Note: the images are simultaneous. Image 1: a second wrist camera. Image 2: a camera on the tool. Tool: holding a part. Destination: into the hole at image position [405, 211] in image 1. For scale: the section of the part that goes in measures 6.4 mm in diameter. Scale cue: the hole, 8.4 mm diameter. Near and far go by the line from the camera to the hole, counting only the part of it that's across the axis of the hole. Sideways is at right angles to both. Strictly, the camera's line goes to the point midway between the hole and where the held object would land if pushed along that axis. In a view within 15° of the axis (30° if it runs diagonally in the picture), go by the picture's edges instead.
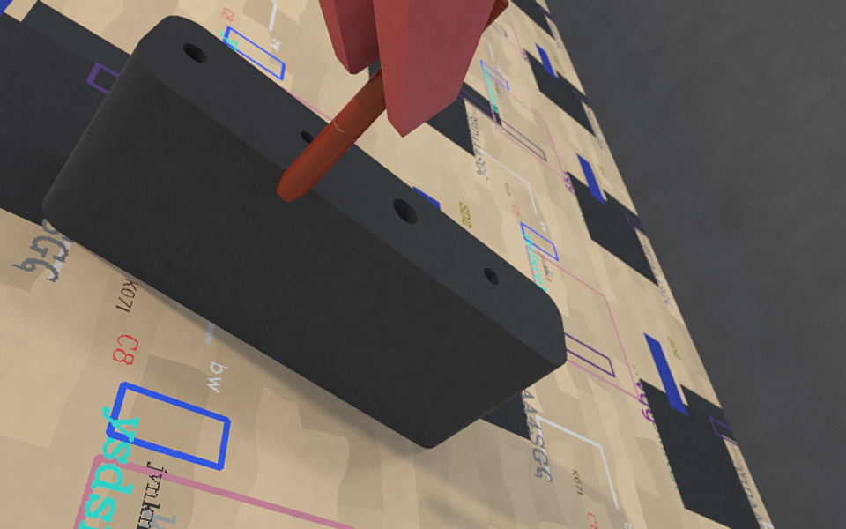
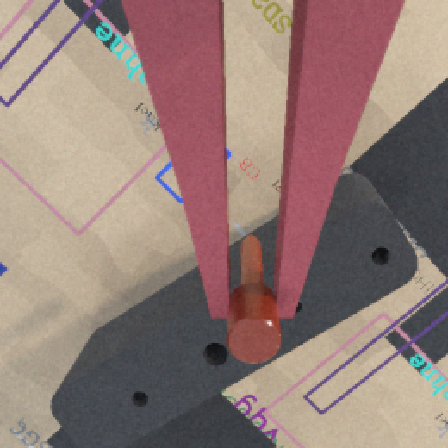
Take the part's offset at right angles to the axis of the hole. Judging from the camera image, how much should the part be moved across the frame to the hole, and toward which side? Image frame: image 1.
22.9 mm toward the right
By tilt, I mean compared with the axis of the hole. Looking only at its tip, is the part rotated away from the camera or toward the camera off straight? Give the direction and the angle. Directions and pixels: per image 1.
Toward the camera, 8°
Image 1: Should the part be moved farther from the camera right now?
Yes
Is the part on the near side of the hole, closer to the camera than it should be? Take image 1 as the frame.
Yes
